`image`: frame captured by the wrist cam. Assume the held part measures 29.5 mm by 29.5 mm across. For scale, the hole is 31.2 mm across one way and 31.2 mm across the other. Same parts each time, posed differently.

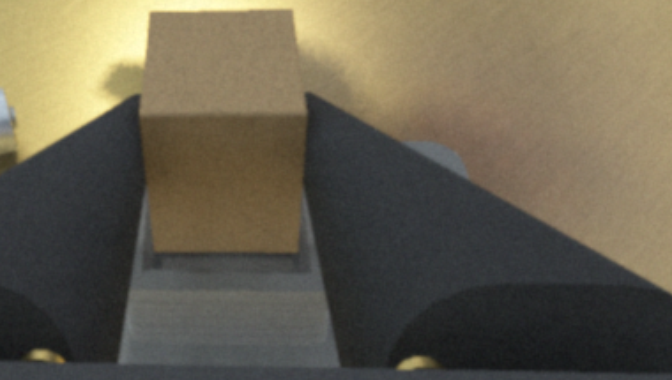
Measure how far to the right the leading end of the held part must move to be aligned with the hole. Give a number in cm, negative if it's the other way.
0.00

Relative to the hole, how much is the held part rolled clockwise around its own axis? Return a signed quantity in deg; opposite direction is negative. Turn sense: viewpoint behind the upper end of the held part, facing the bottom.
0.0

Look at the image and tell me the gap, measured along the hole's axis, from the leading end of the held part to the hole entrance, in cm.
0.27 cm

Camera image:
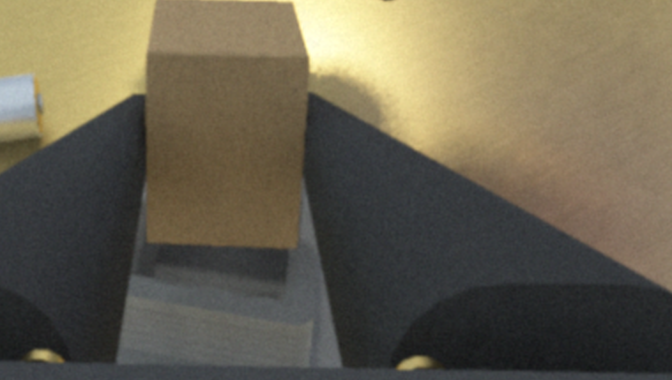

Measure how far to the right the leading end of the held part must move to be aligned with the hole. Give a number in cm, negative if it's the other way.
-0.02

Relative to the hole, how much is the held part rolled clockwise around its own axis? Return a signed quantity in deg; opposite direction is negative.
-10.0

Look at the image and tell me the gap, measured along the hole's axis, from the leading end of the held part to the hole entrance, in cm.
0.59 cm

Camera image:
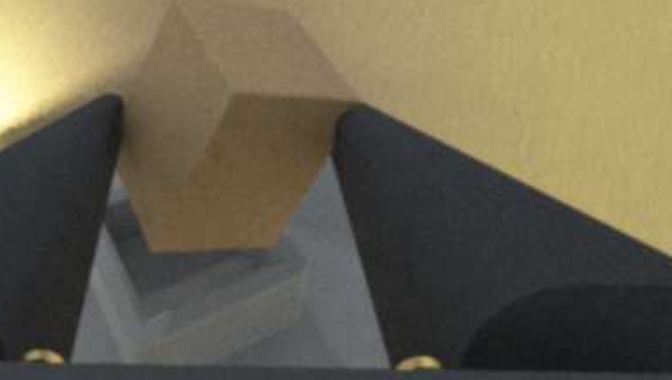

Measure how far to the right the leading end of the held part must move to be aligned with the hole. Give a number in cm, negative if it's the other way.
-0.15

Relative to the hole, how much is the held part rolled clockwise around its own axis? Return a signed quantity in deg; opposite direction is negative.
4.2

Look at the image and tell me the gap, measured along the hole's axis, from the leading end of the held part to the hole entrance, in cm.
1.74 cm

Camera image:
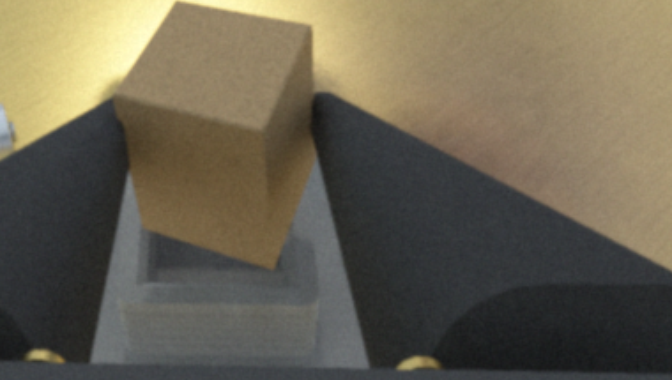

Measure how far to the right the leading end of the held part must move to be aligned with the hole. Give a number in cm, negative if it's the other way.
-0.35

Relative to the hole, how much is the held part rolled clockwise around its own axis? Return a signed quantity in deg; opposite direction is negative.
22.2

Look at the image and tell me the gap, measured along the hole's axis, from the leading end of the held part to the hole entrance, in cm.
1.11 cm

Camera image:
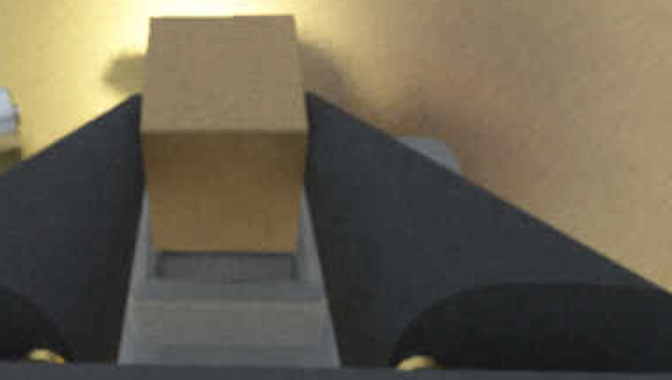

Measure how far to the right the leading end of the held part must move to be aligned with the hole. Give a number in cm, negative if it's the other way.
0.01

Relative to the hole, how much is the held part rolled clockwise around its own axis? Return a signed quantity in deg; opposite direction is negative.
0.0

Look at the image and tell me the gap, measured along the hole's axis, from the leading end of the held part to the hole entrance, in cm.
0.82 cm

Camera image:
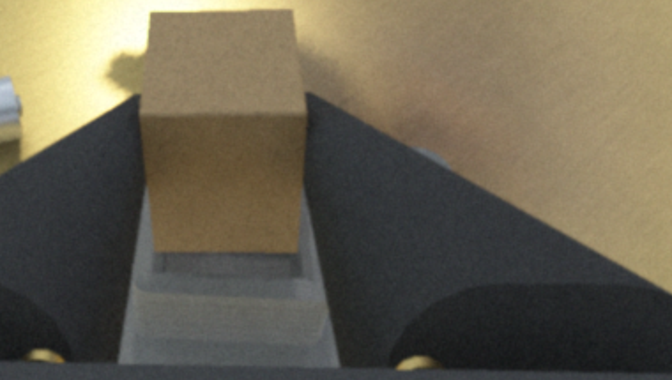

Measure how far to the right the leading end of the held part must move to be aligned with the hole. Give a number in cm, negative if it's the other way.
0.19

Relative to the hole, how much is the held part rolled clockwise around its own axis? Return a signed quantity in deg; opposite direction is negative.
0.0

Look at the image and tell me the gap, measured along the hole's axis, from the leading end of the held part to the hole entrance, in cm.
1.03 cm

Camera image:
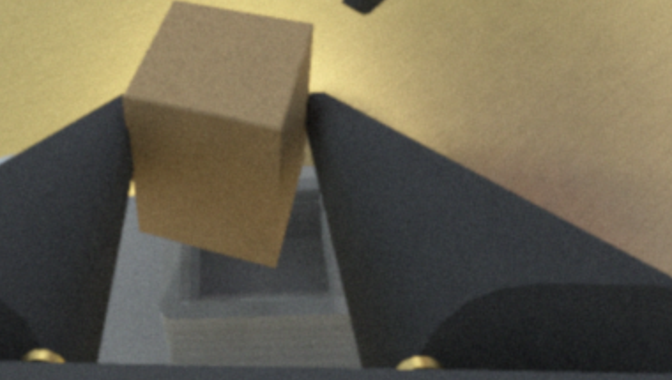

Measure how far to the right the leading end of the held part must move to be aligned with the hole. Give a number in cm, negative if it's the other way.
0.63

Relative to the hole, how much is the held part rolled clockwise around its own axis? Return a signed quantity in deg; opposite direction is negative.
16.7

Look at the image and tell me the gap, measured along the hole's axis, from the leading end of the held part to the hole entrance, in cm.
1.34 cm

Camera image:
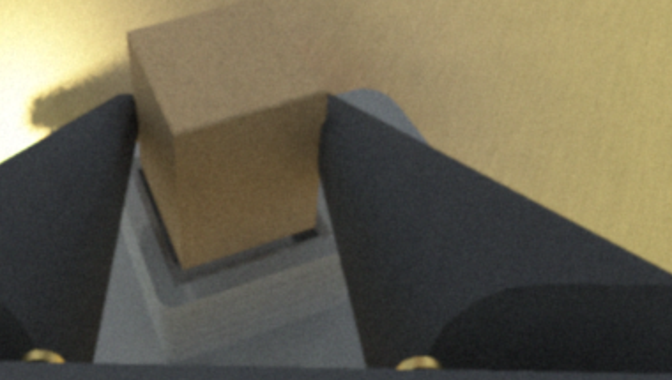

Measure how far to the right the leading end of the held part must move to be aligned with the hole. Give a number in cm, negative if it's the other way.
0.00

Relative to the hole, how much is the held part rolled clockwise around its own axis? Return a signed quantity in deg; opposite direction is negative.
0.0

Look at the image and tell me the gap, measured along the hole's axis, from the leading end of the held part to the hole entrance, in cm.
0.03 cm
